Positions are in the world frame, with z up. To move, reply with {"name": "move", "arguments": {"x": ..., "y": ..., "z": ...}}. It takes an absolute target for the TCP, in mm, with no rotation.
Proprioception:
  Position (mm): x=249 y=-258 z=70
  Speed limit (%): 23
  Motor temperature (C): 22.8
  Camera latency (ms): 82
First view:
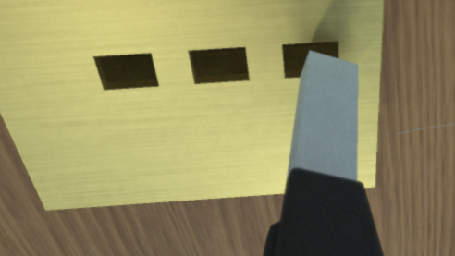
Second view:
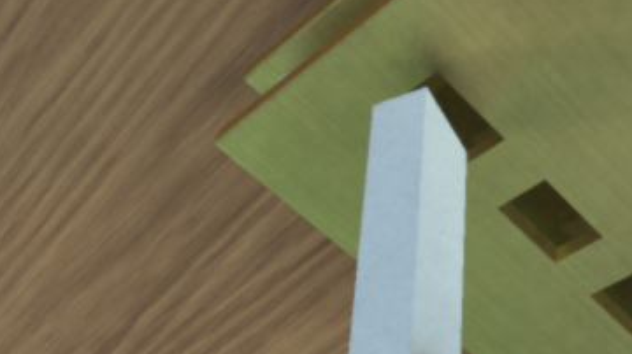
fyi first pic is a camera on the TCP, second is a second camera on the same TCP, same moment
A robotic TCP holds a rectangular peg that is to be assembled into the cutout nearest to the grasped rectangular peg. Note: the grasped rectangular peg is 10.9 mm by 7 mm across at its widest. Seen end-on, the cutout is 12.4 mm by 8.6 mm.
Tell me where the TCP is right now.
x=249 y=-258 z=70
